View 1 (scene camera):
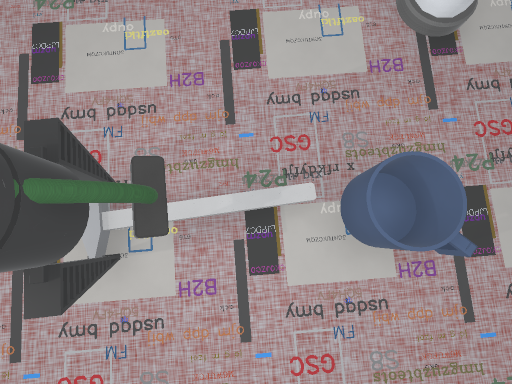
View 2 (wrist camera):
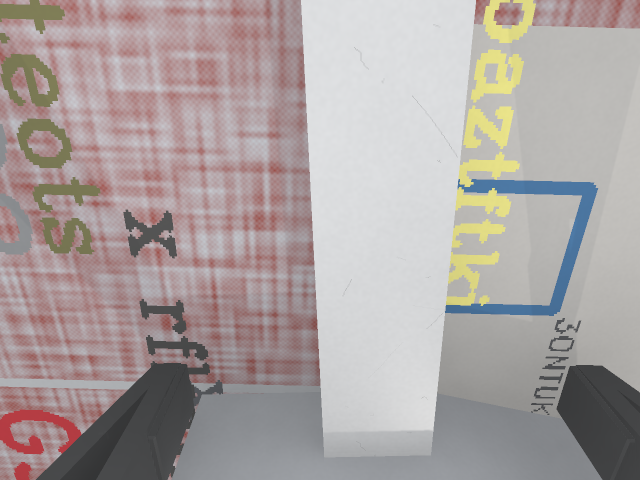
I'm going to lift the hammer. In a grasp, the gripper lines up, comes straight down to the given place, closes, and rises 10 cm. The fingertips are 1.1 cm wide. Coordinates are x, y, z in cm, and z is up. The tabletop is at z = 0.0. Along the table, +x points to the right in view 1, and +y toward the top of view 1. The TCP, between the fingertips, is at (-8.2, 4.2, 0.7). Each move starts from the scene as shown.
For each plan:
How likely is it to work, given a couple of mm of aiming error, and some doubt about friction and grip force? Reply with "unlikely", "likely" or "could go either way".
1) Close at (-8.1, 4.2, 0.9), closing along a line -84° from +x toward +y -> likely
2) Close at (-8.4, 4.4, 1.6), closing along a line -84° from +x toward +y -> could go either way
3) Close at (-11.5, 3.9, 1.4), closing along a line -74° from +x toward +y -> unlikely
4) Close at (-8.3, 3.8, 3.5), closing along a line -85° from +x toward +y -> unlikely
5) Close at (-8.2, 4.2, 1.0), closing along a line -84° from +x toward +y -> likely
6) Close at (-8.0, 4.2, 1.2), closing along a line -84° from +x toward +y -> likely
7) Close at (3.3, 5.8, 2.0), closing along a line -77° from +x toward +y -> unlikely
